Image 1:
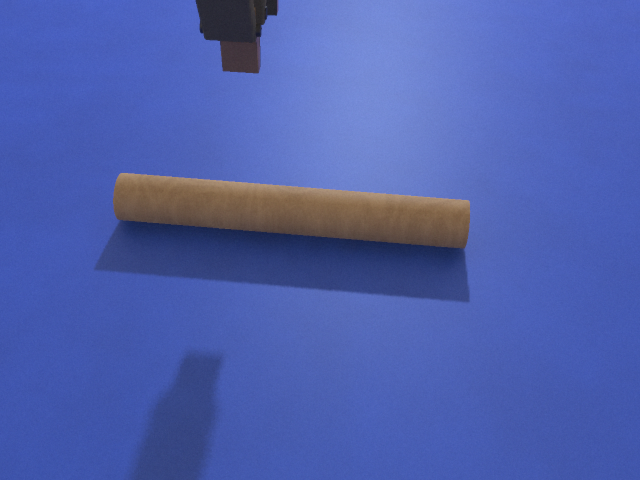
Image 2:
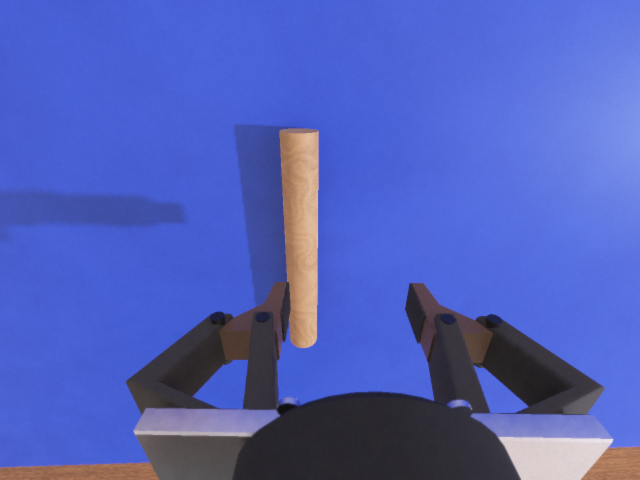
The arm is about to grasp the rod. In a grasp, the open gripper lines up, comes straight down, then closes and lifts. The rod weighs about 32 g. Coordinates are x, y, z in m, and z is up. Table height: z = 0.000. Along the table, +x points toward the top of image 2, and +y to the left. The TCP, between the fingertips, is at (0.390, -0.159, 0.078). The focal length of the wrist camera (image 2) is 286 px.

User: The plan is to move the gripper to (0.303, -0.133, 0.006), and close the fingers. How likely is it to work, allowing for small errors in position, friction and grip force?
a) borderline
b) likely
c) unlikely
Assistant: b
